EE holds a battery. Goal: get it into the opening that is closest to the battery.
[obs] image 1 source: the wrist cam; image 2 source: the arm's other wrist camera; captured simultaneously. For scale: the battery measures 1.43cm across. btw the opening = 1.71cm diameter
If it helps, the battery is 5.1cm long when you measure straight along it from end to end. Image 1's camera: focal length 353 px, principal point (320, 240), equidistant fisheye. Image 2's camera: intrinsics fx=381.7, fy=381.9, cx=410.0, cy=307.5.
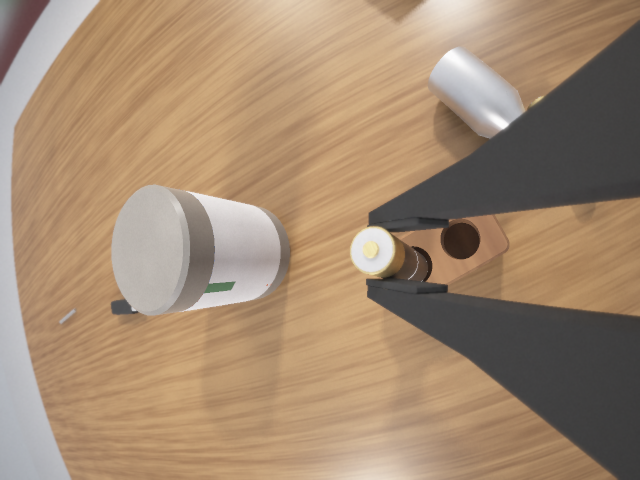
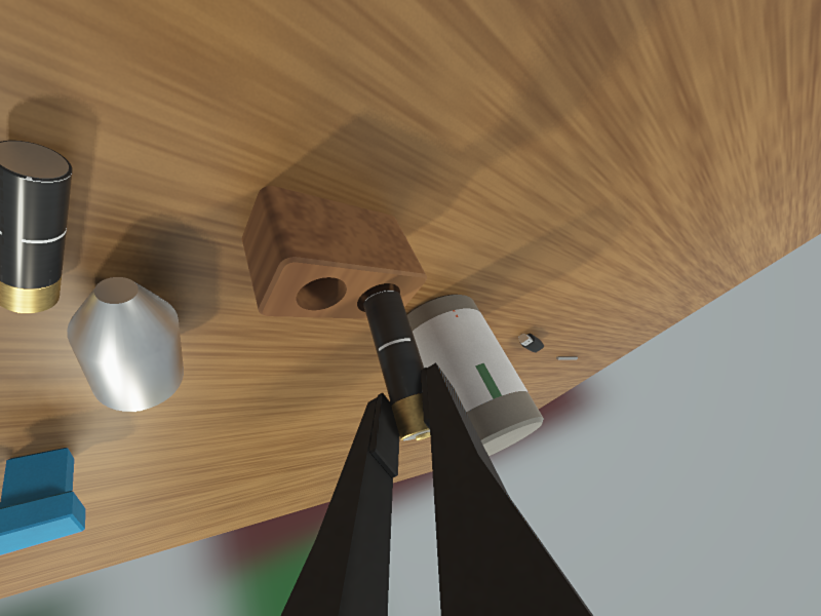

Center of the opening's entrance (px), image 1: (412, 266)
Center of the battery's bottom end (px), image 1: (411, 268)
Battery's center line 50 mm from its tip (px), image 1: (371, 249)
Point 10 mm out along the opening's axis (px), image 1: (408, 266)
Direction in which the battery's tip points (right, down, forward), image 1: [0.47, 0.18, 0.86]
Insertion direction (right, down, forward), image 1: [0.42, 0.04, 0.91]
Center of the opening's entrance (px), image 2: (378, 298)
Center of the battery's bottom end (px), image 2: (382, 299)
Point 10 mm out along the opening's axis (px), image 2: (388, 319)
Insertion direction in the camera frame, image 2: [-0.38, -0.78, 0.50]
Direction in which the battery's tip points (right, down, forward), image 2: [-0.29, -0.87, 0.40]
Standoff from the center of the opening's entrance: 1 mm
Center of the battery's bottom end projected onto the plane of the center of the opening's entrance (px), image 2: (380, 297)
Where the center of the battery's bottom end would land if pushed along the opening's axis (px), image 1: (412, 268)
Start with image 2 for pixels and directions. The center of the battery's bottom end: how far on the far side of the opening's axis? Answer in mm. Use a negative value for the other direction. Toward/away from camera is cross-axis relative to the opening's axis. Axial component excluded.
0
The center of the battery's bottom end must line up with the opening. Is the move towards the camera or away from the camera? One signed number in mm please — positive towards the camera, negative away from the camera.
0
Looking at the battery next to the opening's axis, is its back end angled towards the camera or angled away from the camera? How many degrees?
Away, 6°
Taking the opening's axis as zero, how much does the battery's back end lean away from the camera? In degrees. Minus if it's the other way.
6
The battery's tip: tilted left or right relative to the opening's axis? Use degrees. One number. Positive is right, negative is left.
6
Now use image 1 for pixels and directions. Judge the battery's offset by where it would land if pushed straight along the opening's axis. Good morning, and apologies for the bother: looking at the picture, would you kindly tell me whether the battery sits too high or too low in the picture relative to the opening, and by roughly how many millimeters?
Too low, by 1 mm
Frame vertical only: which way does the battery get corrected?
Toward the top
